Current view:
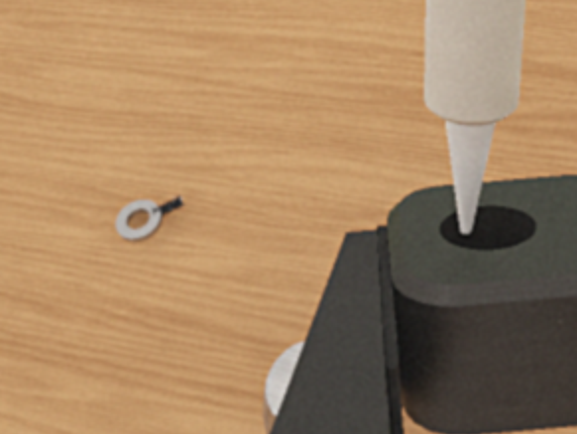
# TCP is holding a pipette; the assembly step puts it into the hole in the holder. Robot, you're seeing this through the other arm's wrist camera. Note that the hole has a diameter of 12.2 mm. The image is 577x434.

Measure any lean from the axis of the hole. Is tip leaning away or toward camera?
away

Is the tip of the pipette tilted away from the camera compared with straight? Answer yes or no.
yes

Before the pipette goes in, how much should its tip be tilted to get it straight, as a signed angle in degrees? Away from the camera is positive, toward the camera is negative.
-7.6°

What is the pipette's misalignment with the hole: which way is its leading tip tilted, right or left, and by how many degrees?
Left, 4.5 degrees

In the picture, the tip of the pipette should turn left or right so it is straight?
right

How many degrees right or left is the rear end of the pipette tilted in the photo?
4.5° right.

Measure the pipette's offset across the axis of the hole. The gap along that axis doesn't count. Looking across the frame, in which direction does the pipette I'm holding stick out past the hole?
To the left.

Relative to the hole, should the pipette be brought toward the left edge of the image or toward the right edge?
It should be brought toward the right edge.

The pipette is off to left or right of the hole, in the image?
Left

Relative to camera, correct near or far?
Far
